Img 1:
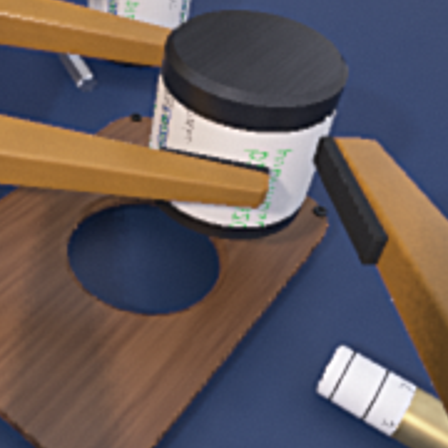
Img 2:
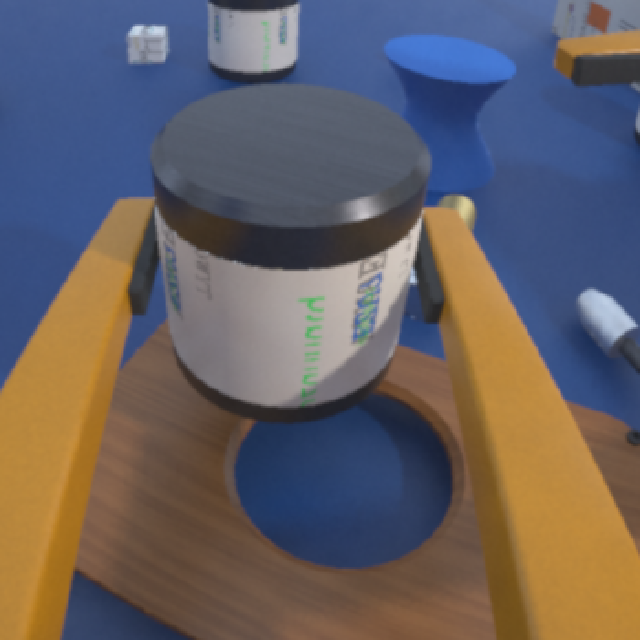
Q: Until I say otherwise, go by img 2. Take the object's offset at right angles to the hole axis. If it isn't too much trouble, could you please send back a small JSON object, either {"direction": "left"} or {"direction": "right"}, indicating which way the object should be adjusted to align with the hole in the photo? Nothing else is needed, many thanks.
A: {"direction": "right"}

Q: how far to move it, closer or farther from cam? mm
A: closer, 17.6 mm

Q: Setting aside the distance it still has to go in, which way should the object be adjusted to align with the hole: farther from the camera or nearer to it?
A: Nearer
